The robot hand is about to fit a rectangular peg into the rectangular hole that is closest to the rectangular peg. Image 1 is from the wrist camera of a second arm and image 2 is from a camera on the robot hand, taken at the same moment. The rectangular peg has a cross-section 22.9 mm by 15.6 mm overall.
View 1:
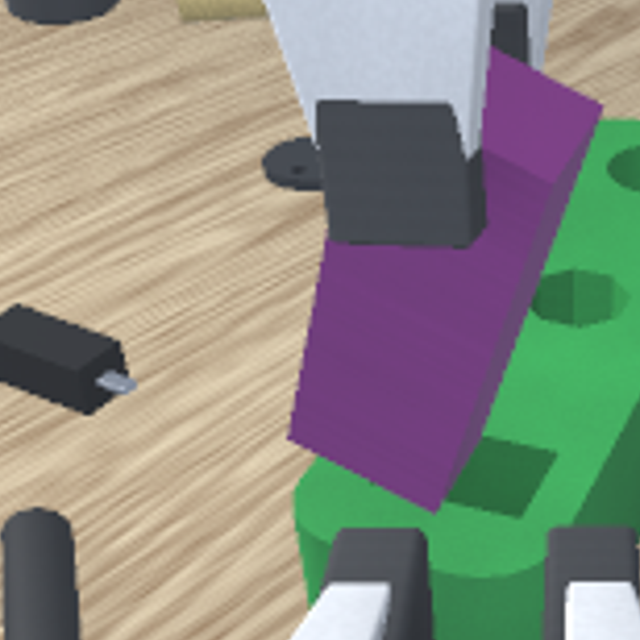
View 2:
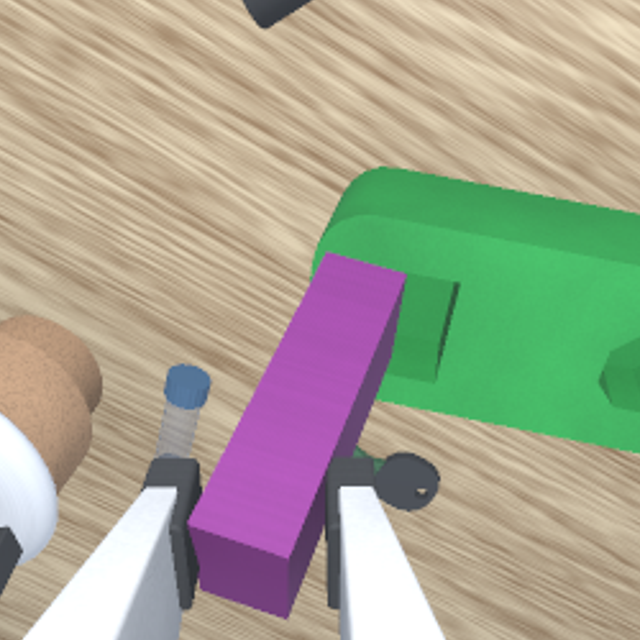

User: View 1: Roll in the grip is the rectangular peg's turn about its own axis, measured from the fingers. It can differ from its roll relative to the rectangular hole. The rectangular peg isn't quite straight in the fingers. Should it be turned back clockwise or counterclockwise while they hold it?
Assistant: It should be turned back counterclockwise, 3 degrees.
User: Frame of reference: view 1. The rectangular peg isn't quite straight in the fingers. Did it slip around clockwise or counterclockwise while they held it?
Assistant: It slipped around clockwise, 3 degrees.
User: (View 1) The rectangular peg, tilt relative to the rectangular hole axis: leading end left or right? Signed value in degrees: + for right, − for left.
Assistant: -14
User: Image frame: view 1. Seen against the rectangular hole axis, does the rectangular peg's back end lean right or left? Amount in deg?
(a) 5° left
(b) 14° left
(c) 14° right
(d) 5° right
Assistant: c
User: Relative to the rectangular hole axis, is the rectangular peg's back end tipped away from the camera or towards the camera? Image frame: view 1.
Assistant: Towards
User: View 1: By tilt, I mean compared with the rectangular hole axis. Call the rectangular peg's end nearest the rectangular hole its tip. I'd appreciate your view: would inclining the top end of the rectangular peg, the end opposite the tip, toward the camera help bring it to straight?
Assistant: No
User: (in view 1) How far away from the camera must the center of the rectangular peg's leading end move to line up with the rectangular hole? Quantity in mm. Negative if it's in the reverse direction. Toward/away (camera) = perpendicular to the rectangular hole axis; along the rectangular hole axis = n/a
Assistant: 6
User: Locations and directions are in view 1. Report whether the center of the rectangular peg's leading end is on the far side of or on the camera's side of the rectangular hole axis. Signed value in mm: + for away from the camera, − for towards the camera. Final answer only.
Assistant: -6
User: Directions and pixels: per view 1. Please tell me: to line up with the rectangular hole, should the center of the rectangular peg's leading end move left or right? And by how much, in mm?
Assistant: Right, 11 mm
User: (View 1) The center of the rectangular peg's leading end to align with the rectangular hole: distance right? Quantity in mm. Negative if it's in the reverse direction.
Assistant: 11
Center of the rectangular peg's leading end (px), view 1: (385, 439)
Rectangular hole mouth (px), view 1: (466, 467)
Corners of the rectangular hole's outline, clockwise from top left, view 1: (415, 420), (559, 452), (520, 519), (369, 483)
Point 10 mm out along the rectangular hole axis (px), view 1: (462, 414)
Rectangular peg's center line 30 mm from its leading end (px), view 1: (427, 295)
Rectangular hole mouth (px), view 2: (408, 328)
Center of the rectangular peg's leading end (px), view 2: (360, 307)
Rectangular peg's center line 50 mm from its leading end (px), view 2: (268, 514)
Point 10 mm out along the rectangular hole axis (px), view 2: (405, 349)
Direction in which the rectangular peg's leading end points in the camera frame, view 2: [0.32, -0.79, 0.52]
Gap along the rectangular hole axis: 11 mm
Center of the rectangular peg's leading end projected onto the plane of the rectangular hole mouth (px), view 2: (367, 286)
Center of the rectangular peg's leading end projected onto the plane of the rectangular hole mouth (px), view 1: (392, 498)
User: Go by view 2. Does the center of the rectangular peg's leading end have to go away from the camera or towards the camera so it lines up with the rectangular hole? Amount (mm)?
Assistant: Away, 7 mm
